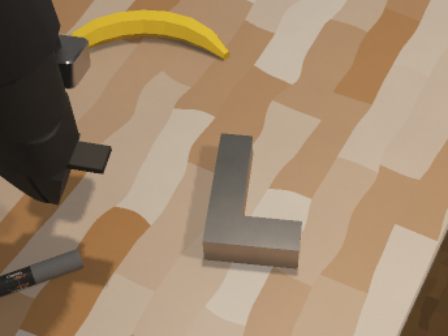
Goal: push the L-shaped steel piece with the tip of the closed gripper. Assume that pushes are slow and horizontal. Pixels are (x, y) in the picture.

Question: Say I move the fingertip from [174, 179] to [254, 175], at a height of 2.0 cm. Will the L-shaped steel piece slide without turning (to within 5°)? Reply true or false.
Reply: false
